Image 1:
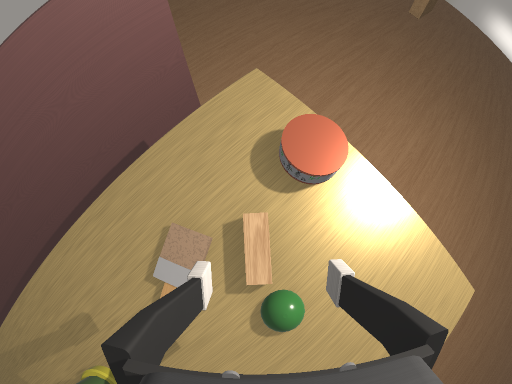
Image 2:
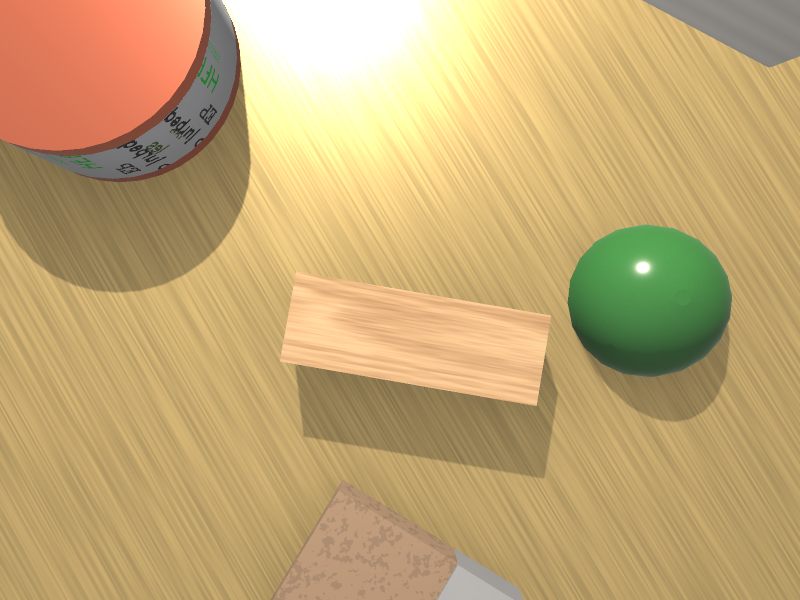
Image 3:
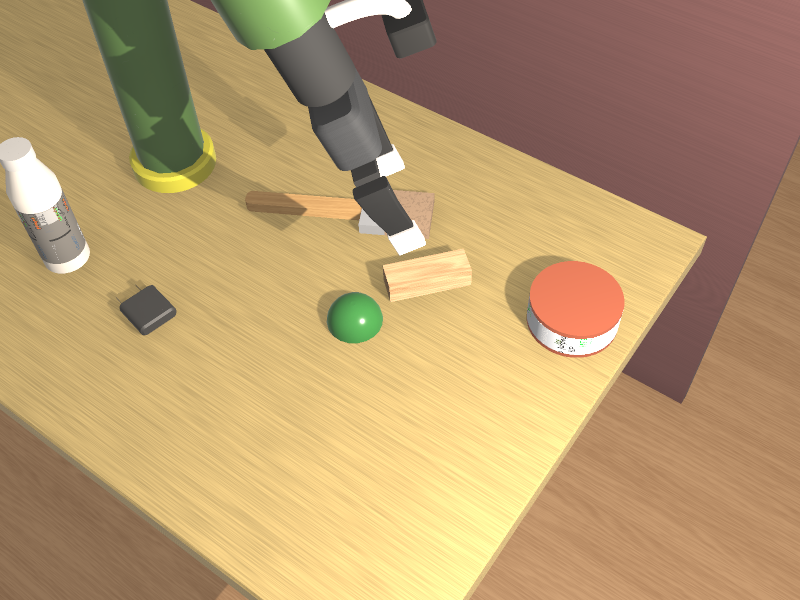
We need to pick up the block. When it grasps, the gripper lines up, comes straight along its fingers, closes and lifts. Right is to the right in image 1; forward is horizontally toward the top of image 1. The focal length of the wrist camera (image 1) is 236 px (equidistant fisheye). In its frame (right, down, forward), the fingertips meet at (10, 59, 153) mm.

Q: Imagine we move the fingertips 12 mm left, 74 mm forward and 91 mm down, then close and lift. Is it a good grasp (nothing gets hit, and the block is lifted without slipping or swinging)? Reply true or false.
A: false
